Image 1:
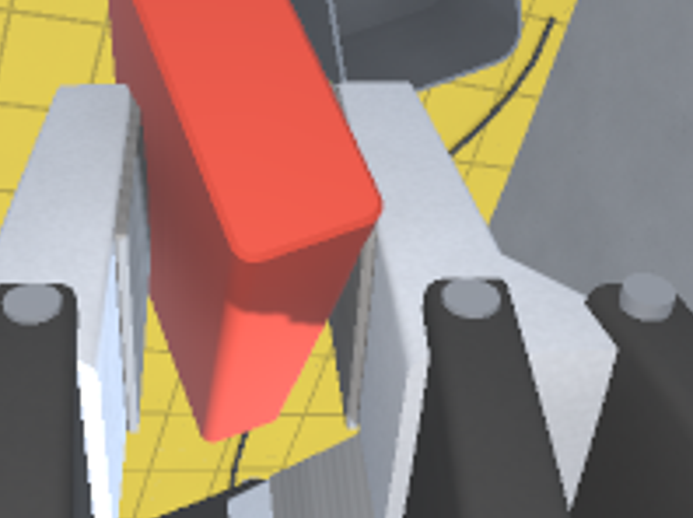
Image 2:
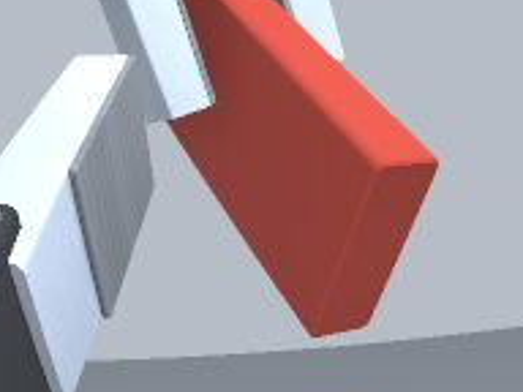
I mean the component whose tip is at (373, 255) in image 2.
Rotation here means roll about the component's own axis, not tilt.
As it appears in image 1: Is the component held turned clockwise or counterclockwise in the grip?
Counterclockwise

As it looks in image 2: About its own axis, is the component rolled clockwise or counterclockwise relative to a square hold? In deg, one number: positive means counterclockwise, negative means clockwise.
-20

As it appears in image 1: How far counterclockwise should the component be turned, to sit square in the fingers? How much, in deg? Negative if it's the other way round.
-20

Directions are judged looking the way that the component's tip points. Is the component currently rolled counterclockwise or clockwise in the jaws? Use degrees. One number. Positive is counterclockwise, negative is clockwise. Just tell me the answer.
20
